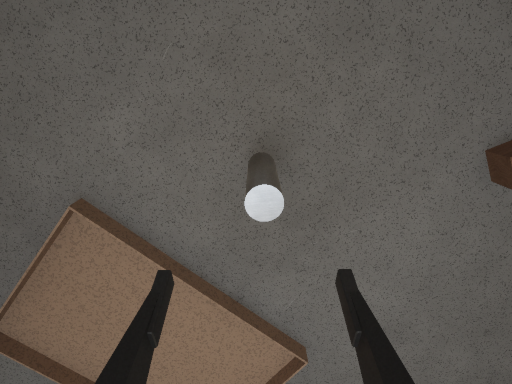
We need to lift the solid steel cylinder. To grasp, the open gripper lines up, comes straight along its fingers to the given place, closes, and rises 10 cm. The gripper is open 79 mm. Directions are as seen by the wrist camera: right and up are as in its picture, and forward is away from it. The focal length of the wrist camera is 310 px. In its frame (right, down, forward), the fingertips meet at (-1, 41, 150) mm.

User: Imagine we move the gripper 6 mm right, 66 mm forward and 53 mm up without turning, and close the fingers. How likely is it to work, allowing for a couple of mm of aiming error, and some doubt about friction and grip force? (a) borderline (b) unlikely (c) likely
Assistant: a

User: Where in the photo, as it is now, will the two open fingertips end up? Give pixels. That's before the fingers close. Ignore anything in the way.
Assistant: (207, 175) and (320, 174)

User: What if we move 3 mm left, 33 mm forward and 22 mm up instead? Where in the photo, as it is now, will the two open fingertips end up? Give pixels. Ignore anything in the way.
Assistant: (183, 223) and (316, 223)

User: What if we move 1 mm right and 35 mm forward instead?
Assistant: (191, 261) and (323, 260)
